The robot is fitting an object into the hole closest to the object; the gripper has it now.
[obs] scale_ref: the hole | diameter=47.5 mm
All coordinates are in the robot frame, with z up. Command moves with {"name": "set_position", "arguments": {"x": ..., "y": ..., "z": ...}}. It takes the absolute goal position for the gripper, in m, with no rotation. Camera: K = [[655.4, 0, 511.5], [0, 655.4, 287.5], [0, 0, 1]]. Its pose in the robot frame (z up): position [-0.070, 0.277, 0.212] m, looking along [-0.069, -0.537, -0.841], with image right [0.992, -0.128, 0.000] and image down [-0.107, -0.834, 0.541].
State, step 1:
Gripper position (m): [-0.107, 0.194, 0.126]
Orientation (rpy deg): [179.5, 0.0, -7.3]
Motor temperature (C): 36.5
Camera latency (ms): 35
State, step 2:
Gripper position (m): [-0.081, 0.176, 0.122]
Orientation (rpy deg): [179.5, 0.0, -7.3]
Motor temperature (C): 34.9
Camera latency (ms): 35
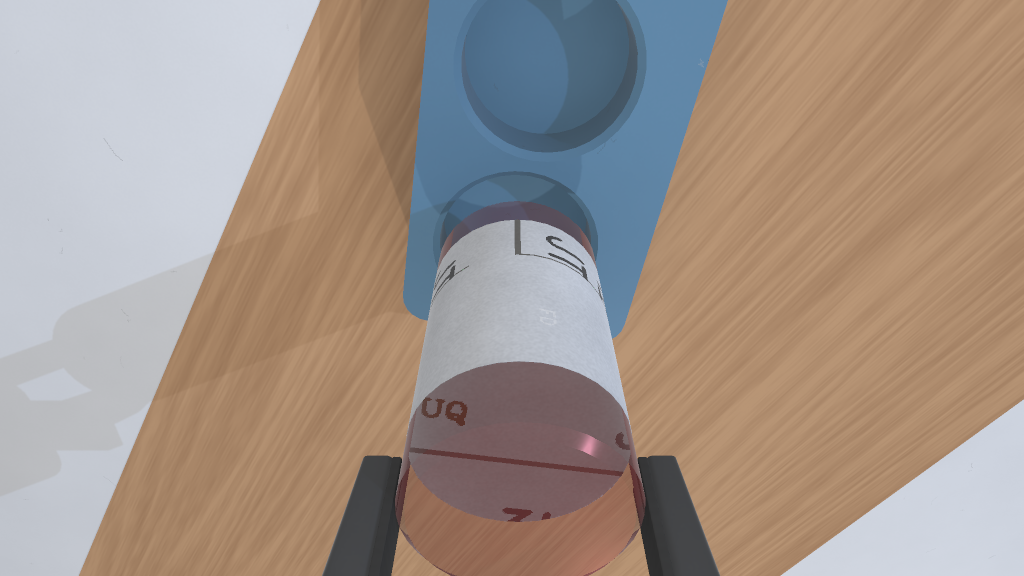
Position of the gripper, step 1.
[-0.107, 0.194, 0.126]
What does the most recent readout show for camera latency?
35 ms
